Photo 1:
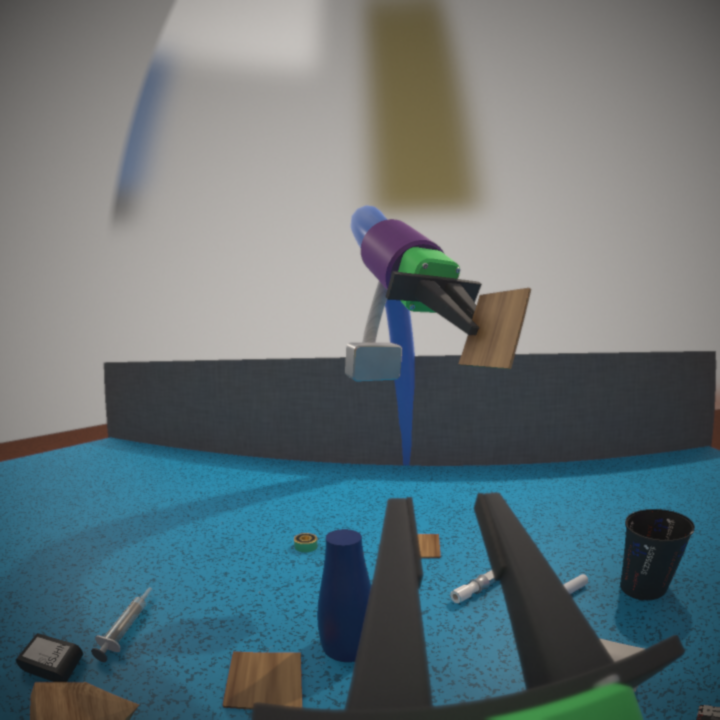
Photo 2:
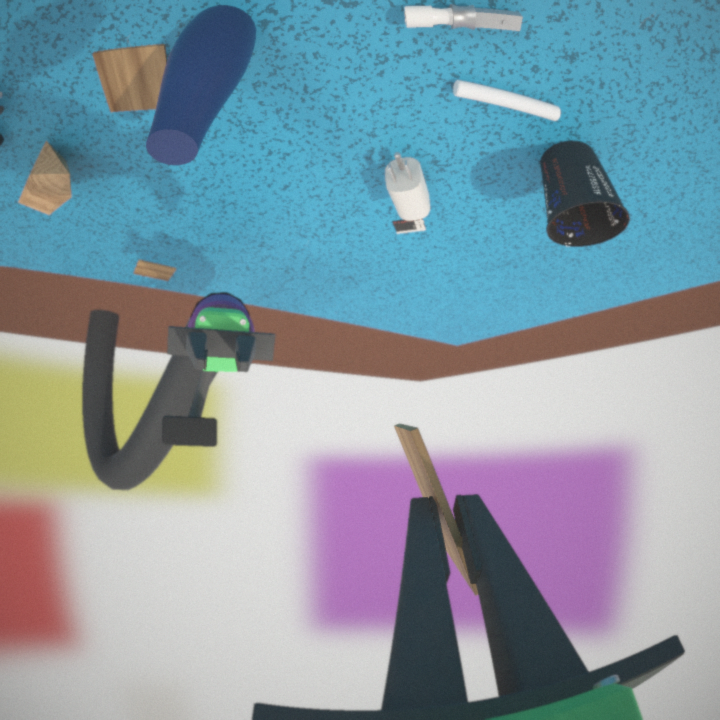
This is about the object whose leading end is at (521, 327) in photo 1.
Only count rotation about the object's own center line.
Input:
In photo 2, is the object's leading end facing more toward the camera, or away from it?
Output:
Away

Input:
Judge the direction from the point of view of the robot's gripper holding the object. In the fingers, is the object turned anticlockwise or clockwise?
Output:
Anticlockwise

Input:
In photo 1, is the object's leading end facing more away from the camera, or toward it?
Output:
Toward
